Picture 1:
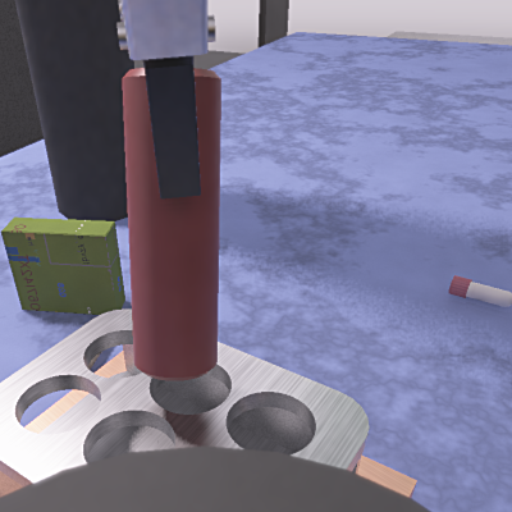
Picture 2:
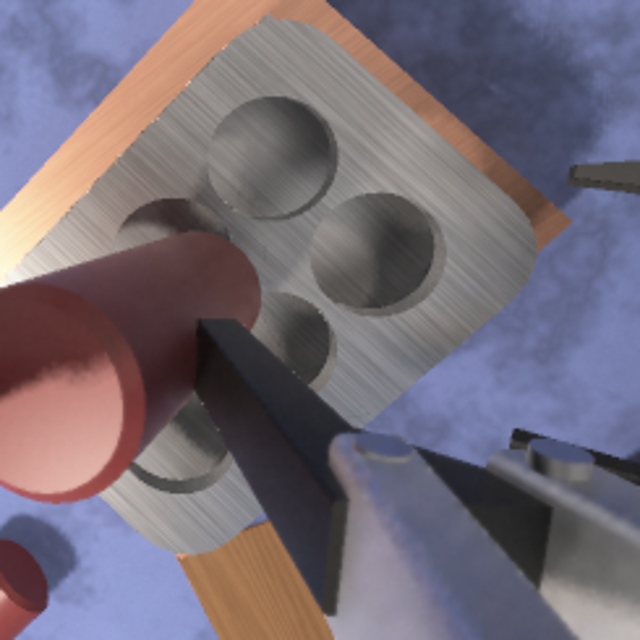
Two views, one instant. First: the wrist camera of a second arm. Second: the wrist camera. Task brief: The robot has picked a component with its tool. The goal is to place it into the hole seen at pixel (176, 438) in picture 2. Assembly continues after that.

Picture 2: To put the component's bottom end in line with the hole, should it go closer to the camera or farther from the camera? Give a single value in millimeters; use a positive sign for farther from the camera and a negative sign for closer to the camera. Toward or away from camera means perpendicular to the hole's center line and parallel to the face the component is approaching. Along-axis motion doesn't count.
39.8

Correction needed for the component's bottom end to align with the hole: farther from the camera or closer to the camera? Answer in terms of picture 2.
Farther

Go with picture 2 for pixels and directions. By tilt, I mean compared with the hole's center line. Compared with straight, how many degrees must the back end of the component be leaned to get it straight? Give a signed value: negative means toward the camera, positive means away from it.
+7°
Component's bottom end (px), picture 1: (175,365)
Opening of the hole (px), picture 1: (58,402)
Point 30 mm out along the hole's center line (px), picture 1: (40,332)
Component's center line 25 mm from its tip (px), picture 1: (174,292)
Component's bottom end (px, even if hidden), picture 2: (199,291)
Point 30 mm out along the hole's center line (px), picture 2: (180,499)
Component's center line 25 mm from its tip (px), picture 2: (169,310)
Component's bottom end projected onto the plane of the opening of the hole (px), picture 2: (195,278)
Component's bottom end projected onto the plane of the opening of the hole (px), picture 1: (178,397)
